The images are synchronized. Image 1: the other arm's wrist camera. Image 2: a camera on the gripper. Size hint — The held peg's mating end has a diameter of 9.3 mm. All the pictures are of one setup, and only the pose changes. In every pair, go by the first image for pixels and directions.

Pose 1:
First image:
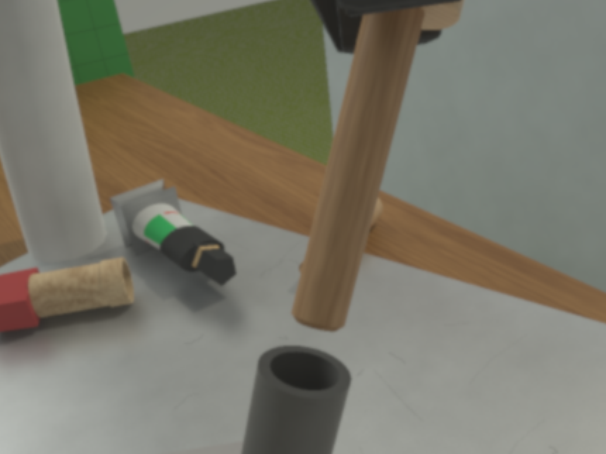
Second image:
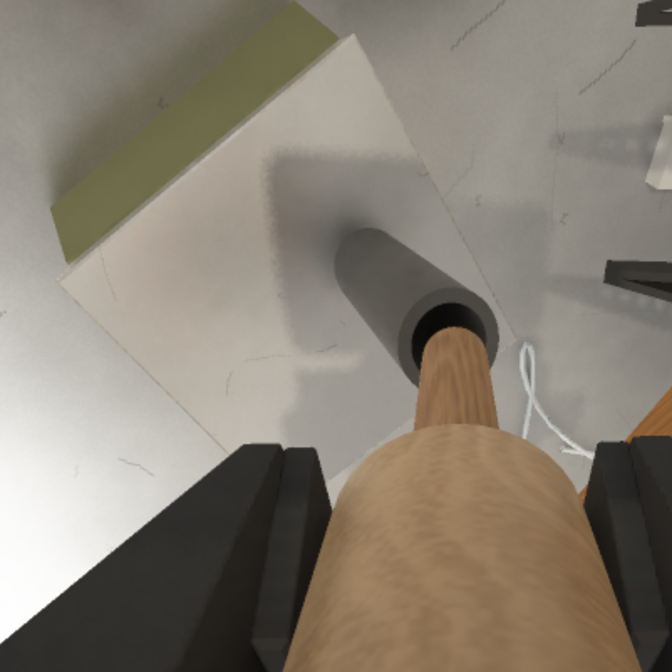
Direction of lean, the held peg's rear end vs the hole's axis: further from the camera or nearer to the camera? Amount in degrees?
further, 17°

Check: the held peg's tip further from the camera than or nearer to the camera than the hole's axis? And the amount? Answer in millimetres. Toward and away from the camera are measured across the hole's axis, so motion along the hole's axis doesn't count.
further, 1.6 mm

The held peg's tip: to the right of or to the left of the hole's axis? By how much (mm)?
right, 0.3 mm

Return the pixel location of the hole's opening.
(304, 370)

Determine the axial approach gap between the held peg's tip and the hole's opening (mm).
8.2 mm

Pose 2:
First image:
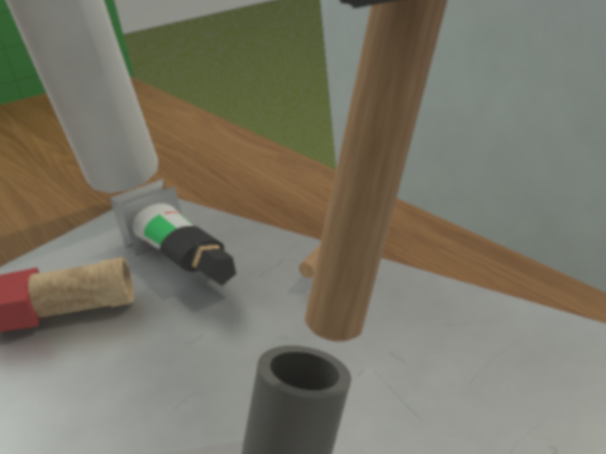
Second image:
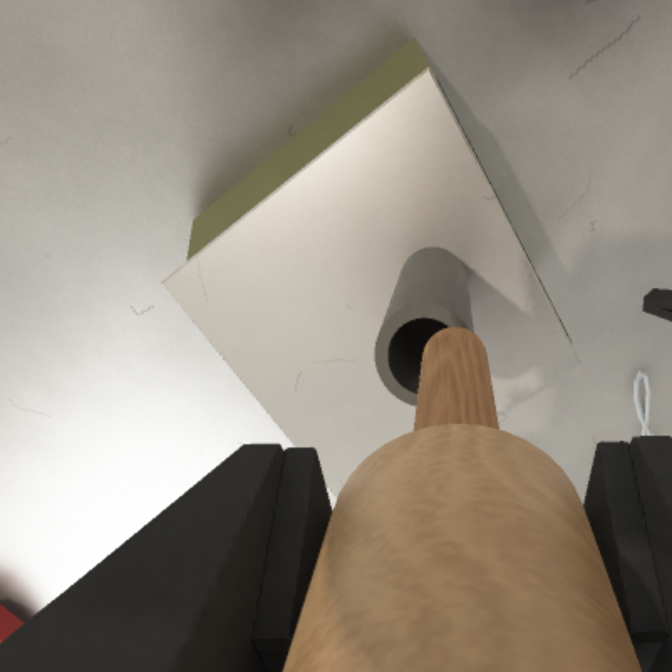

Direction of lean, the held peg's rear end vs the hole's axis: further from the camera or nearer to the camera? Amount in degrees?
0°

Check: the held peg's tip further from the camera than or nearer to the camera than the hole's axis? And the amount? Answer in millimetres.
nearer, 4.6 mm

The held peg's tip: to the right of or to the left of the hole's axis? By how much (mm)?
right, 2.9 mm

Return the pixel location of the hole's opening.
(304, 370)

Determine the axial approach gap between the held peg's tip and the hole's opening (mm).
11.2 mm

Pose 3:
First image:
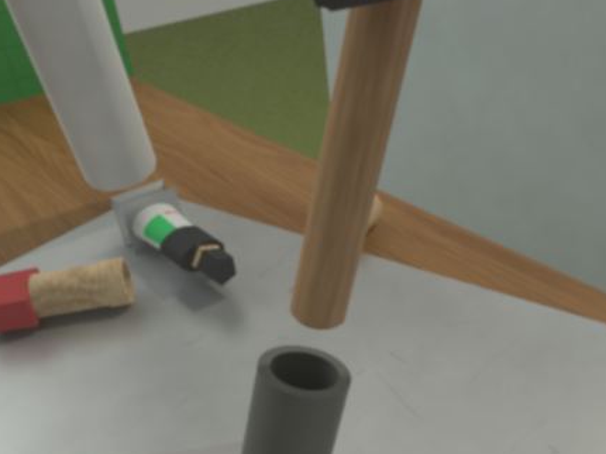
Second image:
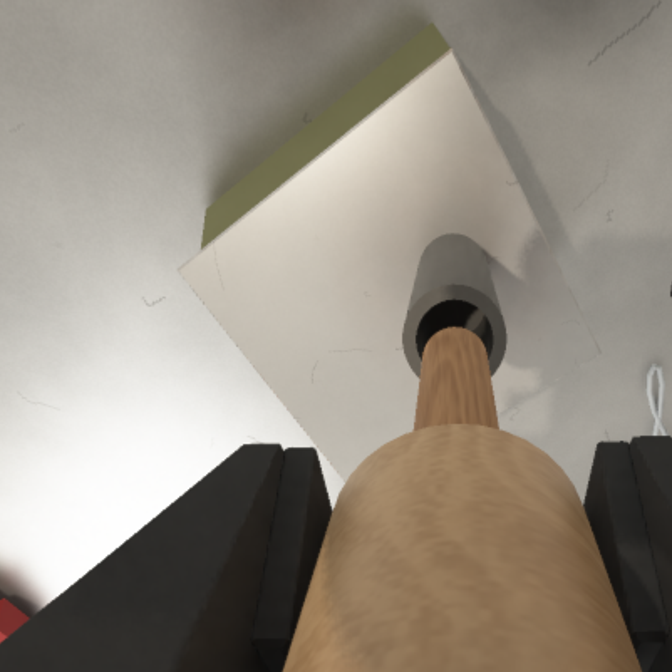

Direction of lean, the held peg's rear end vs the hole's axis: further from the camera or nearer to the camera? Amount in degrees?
0°

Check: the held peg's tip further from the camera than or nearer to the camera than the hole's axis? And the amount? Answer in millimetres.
0.0 mm

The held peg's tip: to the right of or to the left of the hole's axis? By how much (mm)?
0.0 mm

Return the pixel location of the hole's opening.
(304, 370)

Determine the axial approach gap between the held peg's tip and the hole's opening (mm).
10.1 mm

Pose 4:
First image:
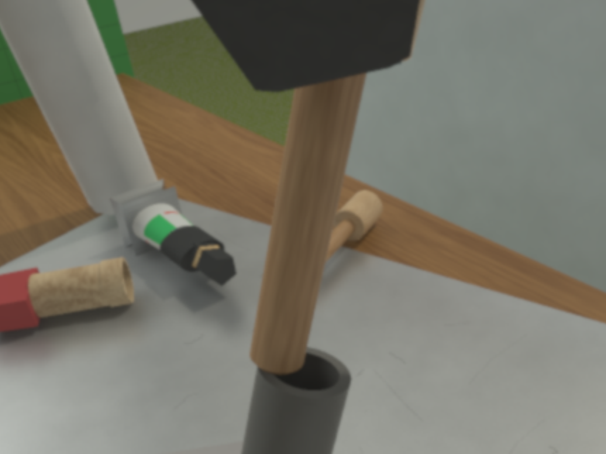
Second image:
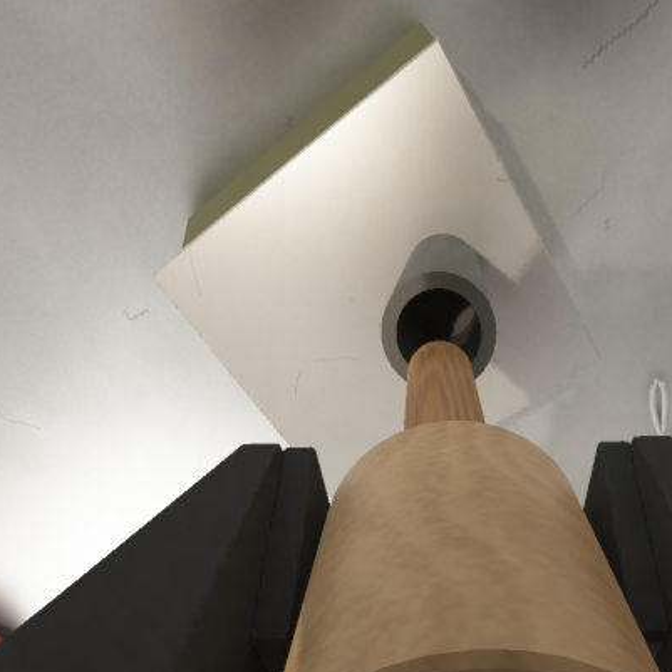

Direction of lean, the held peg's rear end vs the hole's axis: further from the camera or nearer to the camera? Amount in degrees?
nearer, 2°

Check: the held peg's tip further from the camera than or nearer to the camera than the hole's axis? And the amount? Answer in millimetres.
further, 0.1 mm

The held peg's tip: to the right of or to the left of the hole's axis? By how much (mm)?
left, 5.2 mm

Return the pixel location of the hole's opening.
(304, 370)

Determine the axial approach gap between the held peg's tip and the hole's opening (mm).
0.3 mm
